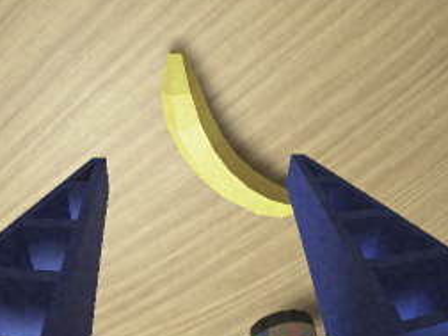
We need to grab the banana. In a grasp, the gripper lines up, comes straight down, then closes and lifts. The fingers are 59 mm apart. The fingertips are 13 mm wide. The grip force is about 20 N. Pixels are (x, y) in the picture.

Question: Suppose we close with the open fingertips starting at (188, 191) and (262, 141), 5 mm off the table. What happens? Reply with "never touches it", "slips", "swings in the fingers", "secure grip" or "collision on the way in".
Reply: secure grip
